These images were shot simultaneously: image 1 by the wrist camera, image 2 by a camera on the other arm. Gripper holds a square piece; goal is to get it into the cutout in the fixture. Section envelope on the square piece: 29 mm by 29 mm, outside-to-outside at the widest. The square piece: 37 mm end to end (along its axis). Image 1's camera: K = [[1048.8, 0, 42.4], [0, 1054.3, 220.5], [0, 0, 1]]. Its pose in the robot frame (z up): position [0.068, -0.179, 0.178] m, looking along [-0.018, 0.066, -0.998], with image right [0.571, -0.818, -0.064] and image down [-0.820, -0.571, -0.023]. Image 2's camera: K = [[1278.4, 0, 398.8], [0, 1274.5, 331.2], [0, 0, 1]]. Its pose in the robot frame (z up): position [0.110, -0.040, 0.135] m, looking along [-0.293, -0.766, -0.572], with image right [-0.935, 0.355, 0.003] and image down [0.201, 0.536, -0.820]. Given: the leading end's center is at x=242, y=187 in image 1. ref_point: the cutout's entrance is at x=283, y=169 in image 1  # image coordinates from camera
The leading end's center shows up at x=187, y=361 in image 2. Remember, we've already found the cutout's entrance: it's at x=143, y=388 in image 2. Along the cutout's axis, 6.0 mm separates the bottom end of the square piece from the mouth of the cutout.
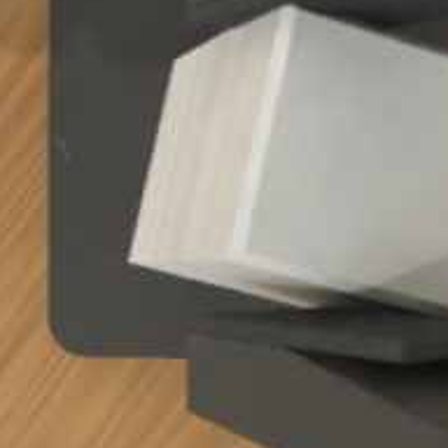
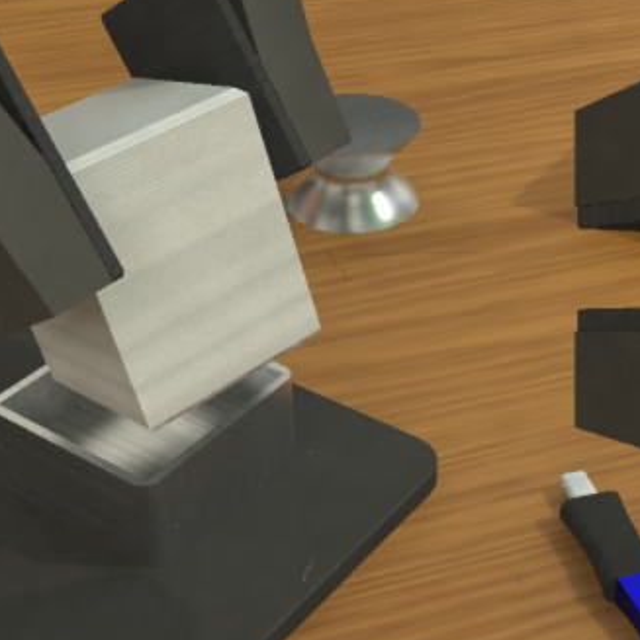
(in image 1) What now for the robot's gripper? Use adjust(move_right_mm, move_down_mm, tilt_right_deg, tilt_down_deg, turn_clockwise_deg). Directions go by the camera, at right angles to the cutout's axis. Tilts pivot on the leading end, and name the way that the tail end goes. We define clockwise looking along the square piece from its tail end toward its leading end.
adjust(6.8, -2.9, -16, 1, -14)
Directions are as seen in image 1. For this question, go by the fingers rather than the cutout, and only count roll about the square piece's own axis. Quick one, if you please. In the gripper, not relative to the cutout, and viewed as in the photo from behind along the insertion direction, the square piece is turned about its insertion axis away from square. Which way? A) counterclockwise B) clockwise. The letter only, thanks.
B
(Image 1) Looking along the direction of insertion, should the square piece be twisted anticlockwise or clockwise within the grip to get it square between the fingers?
anticlockwise
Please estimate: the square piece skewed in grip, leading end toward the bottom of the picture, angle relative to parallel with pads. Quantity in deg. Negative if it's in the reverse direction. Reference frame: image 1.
+3
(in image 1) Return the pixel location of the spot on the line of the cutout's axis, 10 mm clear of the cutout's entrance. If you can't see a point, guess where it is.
x=295, y=164
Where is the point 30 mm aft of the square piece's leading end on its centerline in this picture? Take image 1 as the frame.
x=347, y=167
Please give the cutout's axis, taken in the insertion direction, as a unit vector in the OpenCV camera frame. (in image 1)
[0.06, 0.02, 1.00]
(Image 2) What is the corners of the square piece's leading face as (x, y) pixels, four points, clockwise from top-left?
x=66, y=384, x=213, y=303, x=312, y=337, x=155, y=430
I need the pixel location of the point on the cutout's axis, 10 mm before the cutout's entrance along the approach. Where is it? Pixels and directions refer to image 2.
x=135, y=333
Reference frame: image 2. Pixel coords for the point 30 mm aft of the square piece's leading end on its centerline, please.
x=116, y=169
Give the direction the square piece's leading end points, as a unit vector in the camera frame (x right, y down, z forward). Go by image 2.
[0.24, 0.87, 0.44]
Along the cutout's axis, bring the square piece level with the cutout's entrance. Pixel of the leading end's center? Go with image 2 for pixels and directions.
x=190, y=394
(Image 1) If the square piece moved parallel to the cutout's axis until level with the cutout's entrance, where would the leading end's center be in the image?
x=237, y=189
